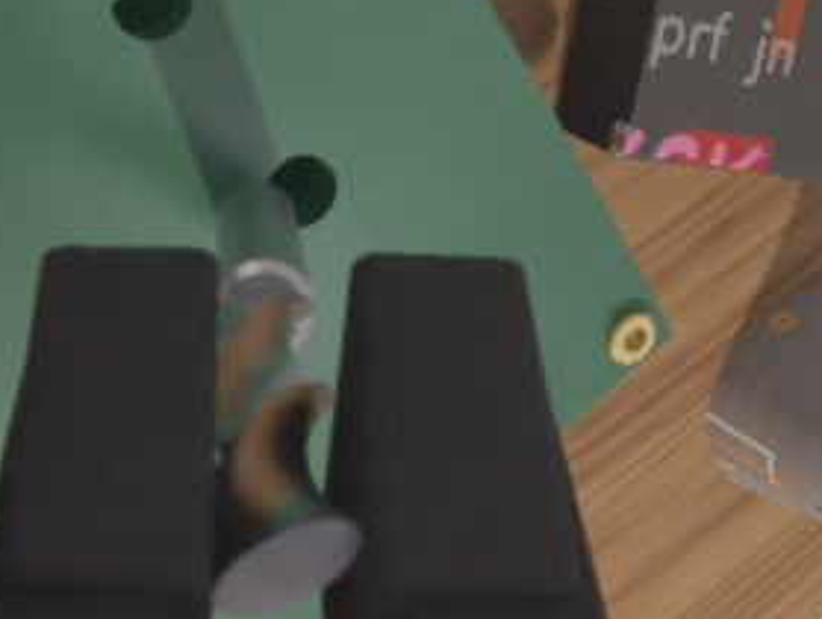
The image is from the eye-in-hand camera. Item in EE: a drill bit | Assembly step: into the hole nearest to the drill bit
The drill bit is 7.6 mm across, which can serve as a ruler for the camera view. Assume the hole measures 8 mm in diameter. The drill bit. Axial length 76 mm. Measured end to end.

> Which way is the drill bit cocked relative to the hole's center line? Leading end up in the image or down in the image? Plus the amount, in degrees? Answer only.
Down, 8°
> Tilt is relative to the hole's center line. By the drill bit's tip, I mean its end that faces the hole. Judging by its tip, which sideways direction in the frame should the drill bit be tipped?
Left
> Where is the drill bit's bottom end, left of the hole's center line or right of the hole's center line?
Left
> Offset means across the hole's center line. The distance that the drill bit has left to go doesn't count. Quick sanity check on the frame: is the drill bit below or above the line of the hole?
Below
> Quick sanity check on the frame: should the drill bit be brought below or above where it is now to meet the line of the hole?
Above
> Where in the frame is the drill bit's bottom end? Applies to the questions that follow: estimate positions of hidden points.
(256, 217)
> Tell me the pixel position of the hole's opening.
(301, 191)
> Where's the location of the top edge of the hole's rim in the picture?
(302, 154)
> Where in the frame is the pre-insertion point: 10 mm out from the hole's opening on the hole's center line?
(342, 223)
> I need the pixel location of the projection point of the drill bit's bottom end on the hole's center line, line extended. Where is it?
(310, 198)
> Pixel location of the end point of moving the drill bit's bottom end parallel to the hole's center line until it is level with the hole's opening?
(247, 209)
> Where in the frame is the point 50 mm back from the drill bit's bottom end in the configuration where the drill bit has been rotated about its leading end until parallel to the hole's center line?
(518, 455)
